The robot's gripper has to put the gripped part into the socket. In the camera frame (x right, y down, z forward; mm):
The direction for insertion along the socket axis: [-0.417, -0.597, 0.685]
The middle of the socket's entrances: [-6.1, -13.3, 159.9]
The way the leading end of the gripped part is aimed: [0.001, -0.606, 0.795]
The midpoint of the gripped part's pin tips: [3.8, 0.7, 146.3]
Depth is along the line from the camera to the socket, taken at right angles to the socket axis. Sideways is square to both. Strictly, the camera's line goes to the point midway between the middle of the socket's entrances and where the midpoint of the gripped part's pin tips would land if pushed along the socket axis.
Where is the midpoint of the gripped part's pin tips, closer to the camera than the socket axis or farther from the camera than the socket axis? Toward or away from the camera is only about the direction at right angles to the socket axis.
Farther

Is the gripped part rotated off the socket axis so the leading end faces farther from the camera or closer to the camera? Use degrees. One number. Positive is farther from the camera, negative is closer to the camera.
15

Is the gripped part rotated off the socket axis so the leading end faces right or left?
Right

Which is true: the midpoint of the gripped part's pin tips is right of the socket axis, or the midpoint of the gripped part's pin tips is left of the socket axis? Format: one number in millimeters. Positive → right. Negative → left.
0.1
